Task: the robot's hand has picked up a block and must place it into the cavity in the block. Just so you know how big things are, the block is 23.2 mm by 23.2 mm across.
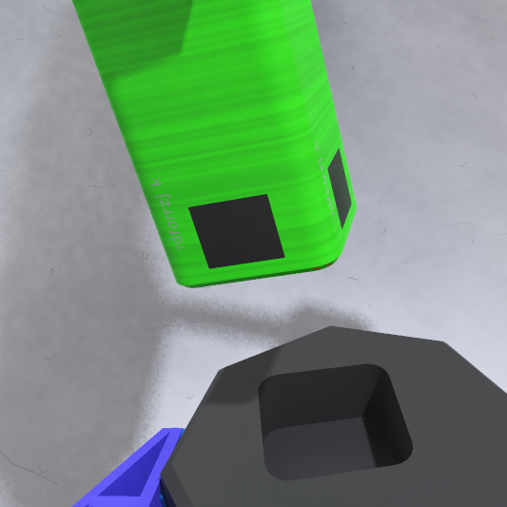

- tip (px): [273, 246]
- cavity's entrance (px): [331, 416]
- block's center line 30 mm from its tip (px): [211, 29]
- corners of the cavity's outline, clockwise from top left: [256, 377], [384, 361], [418, 461], [266, 484]
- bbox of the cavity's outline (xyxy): [256, 361, 418, 484]
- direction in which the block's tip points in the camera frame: [0.21, 0.89, 0.41]
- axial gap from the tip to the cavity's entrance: 33.5 mm
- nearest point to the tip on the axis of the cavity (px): [330, 250]

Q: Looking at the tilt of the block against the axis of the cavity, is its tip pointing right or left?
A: right

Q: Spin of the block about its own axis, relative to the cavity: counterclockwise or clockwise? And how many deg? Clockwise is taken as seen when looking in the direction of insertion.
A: clockwise, 17°

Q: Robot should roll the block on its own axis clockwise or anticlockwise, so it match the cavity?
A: anticlockwise

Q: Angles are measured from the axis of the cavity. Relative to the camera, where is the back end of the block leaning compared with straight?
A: Away from the camera

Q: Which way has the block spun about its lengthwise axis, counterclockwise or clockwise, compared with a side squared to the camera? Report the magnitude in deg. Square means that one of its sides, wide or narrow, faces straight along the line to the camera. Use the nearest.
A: clockwise, 20°

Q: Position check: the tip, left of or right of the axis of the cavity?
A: left

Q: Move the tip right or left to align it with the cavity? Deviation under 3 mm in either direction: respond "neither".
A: right

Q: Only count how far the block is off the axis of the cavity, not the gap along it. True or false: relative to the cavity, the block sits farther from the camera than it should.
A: True
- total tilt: 15°
